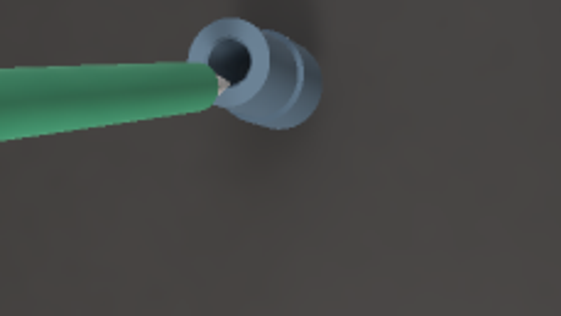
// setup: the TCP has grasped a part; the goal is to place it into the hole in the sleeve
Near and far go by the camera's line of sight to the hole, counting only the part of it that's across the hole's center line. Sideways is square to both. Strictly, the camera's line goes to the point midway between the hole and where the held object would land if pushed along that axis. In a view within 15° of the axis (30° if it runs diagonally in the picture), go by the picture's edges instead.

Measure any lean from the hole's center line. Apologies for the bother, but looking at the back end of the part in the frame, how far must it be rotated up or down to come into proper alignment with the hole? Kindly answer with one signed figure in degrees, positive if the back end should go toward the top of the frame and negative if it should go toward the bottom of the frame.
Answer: +9.5°
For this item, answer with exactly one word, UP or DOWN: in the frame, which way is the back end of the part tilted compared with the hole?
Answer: DOWN
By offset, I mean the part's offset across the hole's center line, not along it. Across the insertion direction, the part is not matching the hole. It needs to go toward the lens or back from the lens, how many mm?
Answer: Back from the lens, 3 mm.
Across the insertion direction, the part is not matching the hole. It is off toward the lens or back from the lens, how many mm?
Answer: Toward the lens, 3 mm.
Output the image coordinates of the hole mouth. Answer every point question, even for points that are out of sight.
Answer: x=227, y=62
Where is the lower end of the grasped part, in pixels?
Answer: x=227, y=83
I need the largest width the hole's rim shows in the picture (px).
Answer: 47 px
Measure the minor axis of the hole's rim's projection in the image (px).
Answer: 42 px
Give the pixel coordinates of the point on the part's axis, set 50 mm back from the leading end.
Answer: x=149, y=90
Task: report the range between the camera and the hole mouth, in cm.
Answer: 25.5 cm
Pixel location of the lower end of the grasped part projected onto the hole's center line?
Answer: x=227, y=61
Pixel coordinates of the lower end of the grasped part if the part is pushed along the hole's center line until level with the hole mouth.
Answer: x=227, y=83
